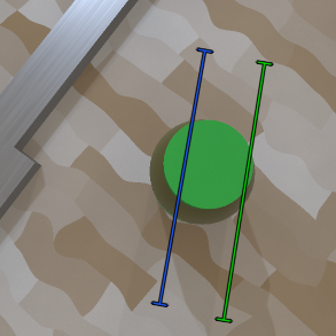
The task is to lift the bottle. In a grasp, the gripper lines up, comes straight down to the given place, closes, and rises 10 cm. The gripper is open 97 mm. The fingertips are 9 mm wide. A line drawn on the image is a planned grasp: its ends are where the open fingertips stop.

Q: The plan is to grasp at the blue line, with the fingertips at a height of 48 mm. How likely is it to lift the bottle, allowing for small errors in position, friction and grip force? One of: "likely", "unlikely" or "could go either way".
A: likely
